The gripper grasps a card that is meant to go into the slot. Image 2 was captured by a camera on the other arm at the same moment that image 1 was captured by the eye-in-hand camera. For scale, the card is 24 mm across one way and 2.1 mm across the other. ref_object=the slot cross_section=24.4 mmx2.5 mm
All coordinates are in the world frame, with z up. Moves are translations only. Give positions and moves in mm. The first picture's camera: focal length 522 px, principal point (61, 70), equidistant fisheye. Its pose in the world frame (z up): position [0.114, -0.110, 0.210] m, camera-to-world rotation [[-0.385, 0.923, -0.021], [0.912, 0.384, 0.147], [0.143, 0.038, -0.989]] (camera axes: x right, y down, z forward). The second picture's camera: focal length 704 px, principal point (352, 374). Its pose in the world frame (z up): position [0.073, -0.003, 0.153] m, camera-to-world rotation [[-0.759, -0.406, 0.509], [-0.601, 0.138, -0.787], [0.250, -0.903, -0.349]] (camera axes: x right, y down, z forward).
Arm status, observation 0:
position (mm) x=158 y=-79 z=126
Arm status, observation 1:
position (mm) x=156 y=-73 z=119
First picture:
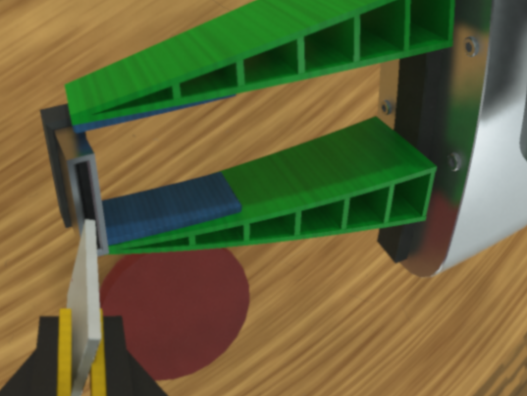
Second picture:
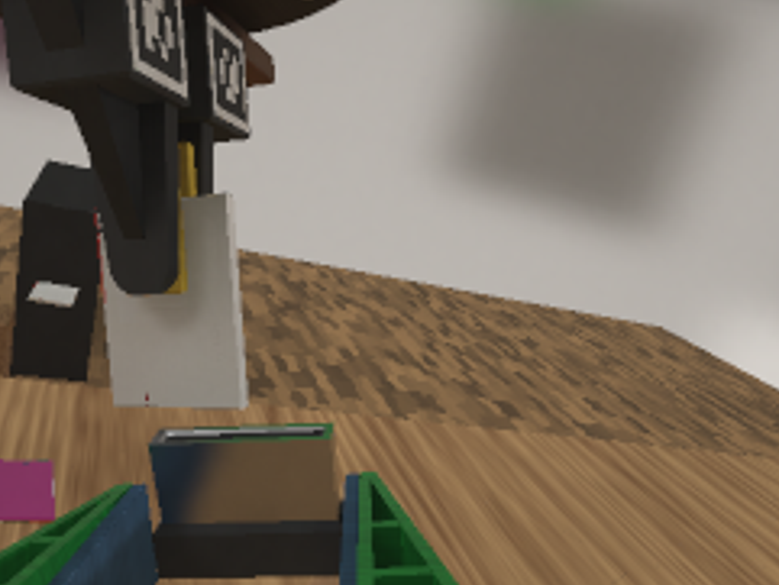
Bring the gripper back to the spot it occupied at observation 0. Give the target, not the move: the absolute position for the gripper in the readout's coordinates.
x=158 y=-79 z=126
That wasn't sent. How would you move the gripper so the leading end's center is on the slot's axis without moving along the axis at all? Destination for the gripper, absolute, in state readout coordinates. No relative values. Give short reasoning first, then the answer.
Now at x=156 y=-73 z=119
Move by x=-11 y=-2 z=3
x: 156 - 11 = 145
y: -73 - 2 = -75
z: 119 + 3 = 122
Answer: x=145 y=-75 z=122
